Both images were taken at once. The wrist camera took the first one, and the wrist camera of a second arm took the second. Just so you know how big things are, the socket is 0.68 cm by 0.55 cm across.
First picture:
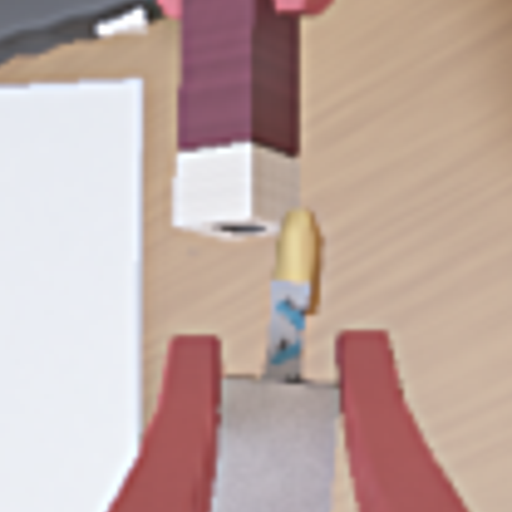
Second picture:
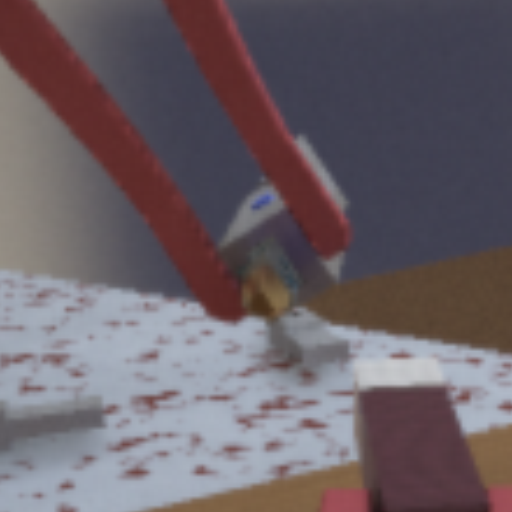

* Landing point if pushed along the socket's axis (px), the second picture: [262, 308]

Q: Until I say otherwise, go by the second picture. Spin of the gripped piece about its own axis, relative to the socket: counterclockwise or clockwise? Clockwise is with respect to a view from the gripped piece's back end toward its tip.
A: Clockwise
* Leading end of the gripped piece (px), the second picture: [262, 304]
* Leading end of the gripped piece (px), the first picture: [296, 209]

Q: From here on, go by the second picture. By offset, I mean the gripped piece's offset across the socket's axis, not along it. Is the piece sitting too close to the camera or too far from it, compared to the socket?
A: Too close
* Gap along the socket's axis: 1.5 mm
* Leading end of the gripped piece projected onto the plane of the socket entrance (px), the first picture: [296, 195]
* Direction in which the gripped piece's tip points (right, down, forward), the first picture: [0.09, -0.98, 0.16]

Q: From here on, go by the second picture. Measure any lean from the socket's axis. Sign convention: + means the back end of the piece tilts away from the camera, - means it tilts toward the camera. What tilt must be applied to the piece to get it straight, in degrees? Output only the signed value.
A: -4.1
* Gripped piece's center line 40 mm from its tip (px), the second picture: [292, 227]
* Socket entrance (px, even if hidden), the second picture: [394, 397]
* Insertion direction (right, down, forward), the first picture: [0.01, -0.96, 0.27]

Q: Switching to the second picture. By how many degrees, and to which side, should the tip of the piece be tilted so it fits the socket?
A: 7.0° to the right

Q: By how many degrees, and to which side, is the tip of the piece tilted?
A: 7.0° to the left
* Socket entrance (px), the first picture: [237, 228]
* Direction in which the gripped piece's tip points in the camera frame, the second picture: [0.00, 0.28, -0.96]
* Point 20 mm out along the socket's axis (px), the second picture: [378, 339]
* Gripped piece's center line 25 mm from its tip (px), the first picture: [275, 459]

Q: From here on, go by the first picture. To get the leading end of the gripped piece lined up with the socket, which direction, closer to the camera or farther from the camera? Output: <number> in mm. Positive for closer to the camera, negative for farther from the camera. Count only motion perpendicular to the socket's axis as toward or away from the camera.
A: -19.6

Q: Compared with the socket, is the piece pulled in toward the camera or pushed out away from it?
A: Pulled in

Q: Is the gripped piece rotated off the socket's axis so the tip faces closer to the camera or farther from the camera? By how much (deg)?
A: Closer, 6.7 degrees
